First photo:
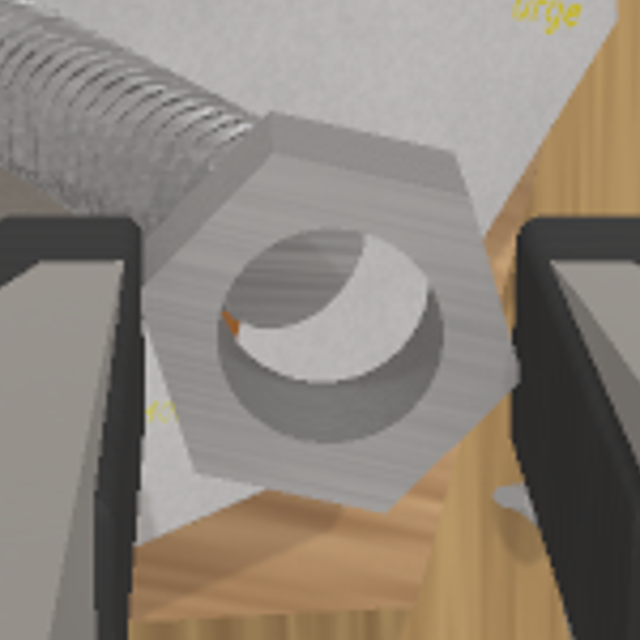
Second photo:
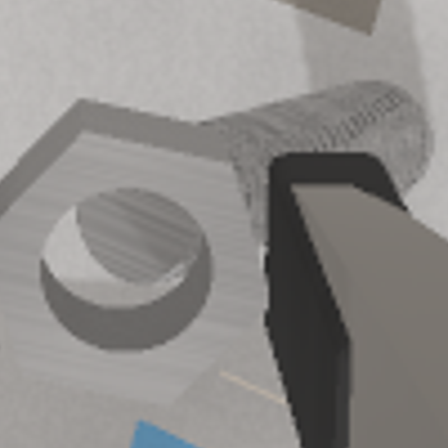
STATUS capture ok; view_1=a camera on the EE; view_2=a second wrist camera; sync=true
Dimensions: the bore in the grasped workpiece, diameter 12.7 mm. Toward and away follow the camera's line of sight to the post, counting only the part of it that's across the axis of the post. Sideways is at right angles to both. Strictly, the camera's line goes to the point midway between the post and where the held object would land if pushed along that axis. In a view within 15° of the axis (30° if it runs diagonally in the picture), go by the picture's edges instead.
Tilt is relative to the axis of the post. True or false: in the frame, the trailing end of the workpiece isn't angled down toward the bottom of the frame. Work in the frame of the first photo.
False
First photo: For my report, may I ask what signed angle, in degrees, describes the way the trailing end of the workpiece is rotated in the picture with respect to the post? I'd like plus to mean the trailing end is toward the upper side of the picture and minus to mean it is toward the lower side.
-13.6°
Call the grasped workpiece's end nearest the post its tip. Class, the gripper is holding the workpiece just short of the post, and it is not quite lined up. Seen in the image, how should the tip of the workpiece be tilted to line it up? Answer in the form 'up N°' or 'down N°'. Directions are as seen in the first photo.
down 13.6°
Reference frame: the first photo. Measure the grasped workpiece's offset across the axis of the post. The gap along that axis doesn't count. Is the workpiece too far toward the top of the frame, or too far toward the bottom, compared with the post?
Too far toward the bottom
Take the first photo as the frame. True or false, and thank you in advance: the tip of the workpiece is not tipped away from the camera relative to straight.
False
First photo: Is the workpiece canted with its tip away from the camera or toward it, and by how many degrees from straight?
Tip away from the camera, 30.9°
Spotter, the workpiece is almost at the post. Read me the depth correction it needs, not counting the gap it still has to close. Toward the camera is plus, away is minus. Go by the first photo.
-1.8 mm
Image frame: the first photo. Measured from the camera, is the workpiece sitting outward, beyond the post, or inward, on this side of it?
Inward
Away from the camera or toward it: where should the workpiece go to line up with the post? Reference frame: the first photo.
Away from it
